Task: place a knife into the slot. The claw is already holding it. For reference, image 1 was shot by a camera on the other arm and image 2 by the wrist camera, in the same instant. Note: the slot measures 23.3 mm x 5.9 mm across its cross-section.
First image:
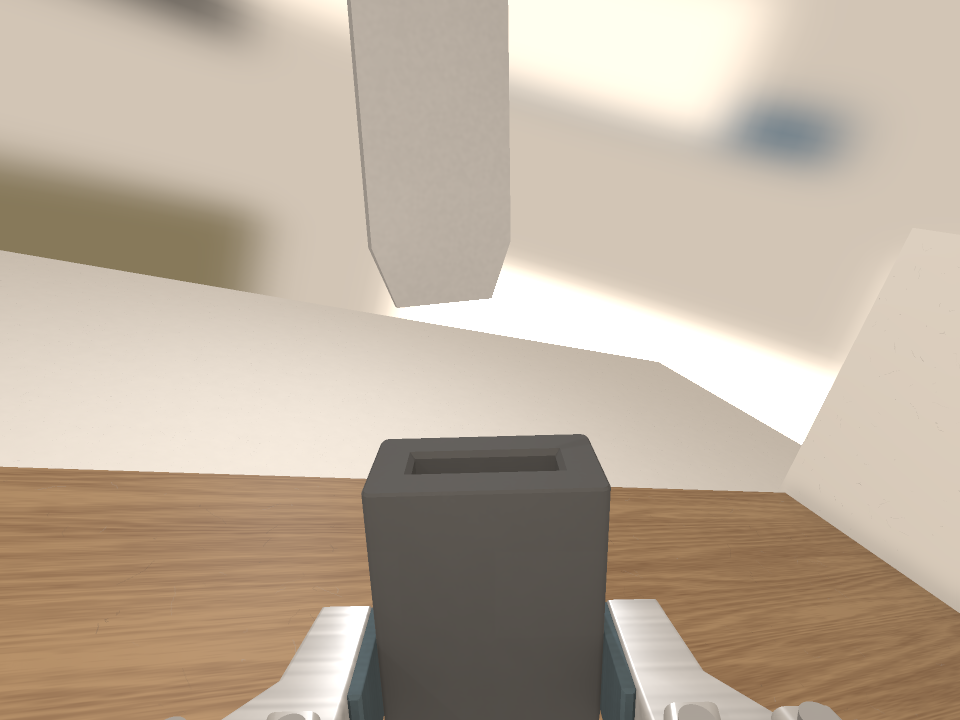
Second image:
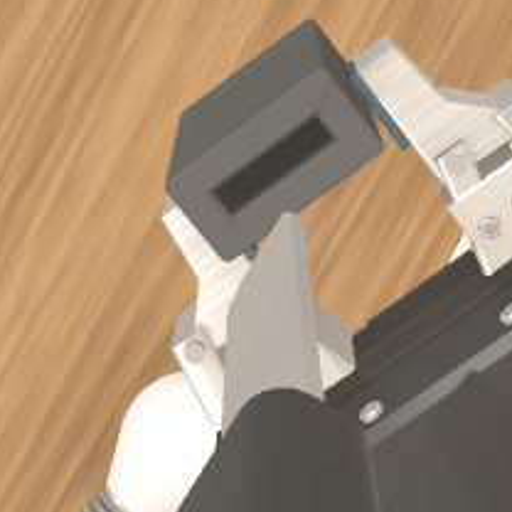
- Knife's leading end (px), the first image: (444, 302)
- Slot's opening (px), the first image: (485, 460)
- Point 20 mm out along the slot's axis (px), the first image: (481, 339)
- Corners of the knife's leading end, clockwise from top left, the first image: (395, 306), (488, 297), (491, 298), (397, 308)
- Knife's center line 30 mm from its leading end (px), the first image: (433, 62)
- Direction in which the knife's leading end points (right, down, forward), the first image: [0.03, 0.96, 0.29]
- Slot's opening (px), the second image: (274, 167)
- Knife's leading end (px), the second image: (264, 249)
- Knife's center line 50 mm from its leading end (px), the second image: (267, 390)
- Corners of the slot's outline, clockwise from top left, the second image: (212, 193), (316, 116), (336, 142), (232, 217)
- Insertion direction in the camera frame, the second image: [-0.03, -0.23, 0.97]
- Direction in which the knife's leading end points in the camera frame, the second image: [-0.03, -0.23, 0.97]
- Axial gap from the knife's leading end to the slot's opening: 26.4 mm
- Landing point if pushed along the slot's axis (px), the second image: (263, 198)
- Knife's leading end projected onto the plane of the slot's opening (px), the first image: (452, 472)

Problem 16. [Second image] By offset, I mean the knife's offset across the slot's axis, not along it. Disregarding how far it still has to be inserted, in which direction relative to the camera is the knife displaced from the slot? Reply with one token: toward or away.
away

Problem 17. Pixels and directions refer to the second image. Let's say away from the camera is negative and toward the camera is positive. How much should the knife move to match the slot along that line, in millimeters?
+5.7 mm

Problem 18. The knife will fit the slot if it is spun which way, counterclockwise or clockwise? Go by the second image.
clockwise

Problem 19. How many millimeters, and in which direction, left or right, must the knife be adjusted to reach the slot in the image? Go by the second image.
2.1 mm, right

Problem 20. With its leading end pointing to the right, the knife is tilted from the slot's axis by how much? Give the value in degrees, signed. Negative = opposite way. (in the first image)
0

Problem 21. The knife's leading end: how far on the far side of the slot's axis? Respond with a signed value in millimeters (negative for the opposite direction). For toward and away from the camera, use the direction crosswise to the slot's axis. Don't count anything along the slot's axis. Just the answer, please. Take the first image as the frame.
-3.3

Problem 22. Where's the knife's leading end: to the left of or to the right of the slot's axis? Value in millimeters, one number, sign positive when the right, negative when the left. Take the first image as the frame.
-5.1

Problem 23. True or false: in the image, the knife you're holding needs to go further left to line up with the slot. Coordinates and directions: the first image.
False
